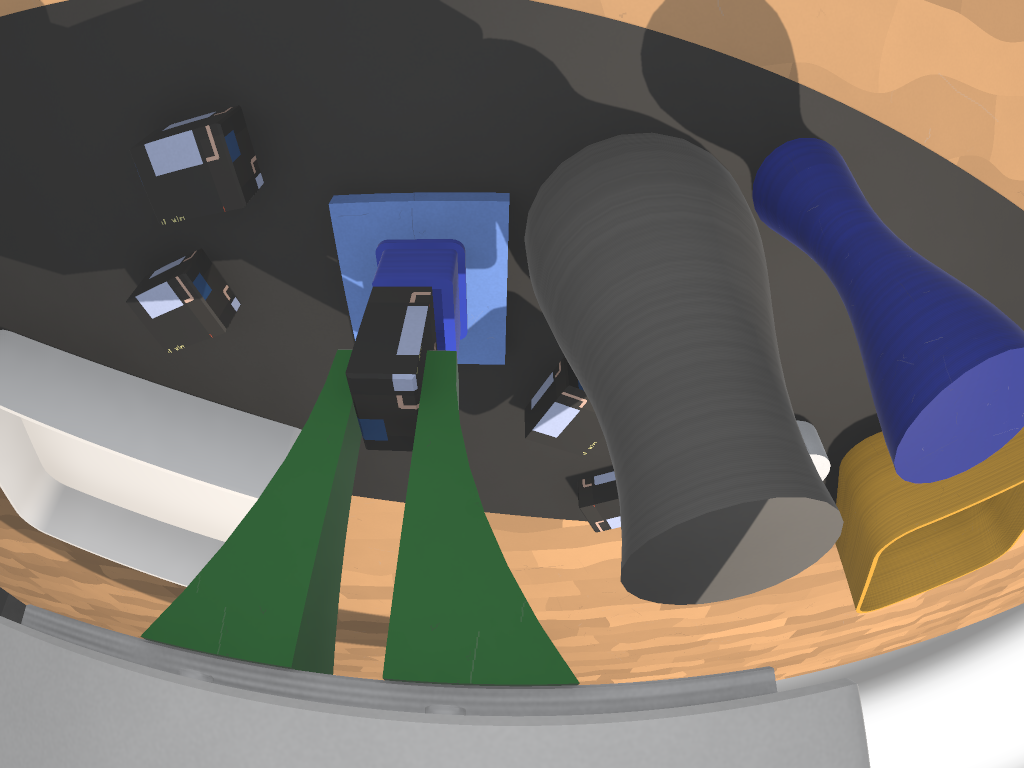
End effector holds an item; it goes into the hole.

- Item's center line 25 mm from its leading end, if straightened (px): (391, 400)
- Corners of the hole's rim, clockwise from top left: (383, 289), (441, 289), (446, 361), (395, 360)
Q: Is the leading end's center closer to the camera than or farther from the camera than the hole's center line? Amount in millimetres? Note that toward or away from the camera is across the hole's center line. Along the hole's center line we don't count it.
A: Closer, 7.3 mm
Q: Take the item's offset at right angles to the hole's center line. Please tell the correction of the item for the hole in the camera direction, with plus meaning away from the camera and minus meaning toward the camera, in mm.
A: +7.3 mm
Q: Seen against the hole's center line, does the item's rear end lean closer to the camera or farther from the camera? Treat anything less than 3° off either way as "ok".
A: ok
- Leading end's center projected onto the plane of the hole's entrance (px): (412, 303)
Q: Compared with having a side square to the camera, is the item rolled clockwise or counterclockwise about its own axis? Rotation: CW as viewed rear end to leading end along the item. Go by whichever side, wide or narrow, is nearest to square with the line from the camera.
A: Counterclockwise
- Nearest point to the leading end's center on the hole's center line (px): (412, 348)
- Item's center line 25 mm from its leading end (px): (391, 400)
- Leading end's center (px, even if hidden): (407, 324)
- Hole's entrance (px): (416, 326)
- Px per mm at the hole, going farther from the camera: 2.9
